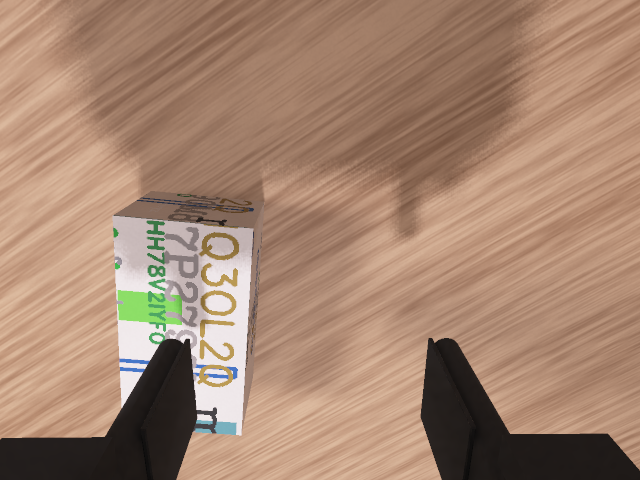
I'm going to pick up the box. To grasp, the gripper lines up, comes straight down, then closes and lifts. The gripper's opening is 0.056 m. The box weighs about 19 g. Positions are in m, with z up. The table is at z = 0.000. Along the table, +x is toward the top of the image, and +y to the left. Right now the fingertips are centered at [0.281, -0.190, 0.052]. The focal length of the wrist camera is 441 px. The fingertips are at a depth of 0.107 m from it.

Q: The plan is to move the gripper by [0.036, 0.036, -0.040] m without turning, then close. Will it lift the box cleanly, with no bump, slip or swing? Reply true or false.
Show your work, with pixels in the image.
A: Open fingertips: [95, 196] and [281, 197]
Their height above the table: 0.012 m
Way in: clear.
The fingers overlap it by 0.019 m from their tips.
Width at the pads: 0.036 m
Once gripped, the pads press on it head-on.
Weight: about 19 g
Center of mass: [195, 311], 0.032 m horizontally from the middle of where it's gripped
The pads can hold that.
Answer: true
